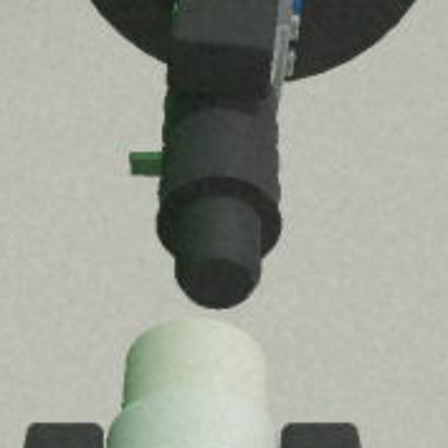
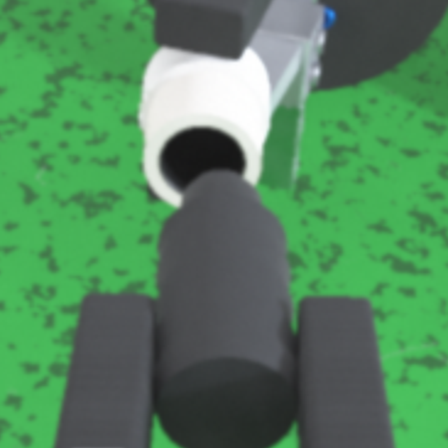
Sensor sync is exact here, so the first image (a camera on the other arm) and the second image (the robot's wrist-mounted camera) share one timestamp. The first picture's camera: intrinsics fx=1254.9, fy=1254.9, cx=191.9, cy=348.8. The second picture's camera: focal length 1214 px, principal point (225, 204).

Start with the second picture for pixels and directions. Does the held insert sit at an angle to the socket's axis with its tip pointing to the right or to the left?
Left
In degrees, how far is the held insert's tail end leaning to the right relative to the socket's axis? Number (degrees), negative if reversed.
2
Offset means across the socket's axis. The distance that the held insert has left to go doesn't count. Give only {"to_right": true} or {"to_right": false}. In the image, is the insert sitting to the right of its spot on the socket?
{"to_right": true}
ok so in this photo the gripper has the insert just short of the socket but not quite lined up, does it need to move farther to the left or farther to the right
farther to the left
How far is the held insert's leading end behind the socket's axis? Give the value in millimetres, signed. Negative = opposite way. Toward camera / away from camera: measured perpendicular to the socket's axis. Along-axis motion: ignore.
-2.6
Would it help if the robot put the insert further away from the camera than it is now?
Yes
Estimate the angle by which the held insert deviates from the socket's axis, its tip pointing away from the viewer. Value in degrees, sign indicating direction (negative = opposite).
0
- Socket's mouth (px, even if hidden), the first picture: (195, 368)
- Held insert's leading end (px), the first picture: (217, 284)
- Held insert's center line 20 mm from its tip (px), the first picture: (219, 190)
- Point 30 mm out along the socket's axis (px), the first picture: (199, 222)
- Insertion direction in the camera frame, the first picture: [-0.02, 0.71, -0.70]
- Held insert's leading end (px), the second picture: (220, 198)
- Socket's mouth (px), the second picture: (202, 163)
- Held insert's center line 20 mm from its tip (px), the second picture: (223, 283)
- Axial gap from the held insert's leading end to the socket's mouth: 13.3 mm
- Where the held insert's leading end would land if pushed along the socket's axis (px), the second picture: (221, 150)
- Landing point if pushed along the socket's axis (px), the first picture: (216, 353)
